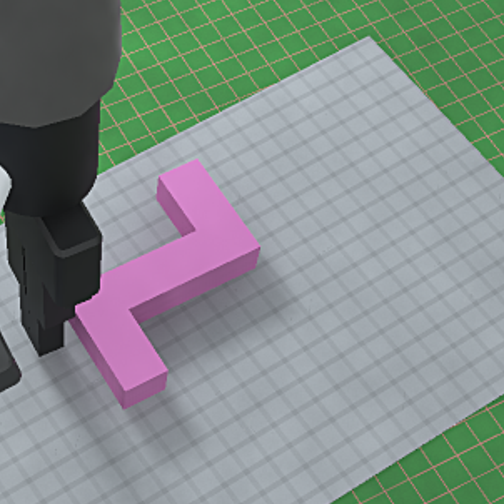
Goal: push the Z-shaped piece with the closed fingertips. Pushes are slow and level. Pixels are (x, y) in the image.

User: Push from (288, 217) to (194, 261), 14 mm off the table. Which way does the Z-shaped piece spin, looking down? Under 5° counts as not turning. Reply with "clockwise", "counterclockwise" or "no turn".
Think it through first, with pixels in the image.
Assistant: In the image, it goes mostly left.
The center of mass is at (161, 279).
The push's line passes through the center of mass.
Pushing left, through the center of mass, slides it with almost no turn.
Answer: no turn
